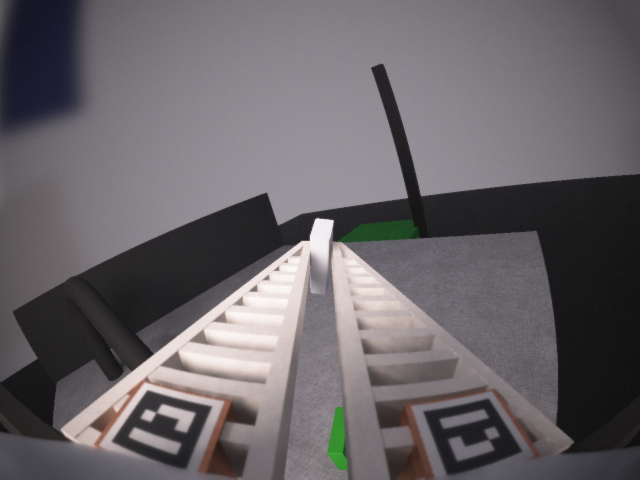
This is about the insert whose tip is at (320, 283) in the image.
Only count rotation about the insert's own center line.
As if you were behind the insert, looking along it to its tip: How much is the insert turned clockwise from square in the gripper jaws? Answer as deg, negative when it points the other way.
+7.7
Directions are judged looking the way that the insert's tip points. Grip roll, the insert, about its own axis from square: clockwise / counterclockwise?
Clockwise
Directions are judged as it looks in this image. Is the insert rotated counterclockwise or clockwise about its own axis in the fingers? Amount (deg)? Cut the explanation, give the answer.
Clockwise, 7.7 degrees
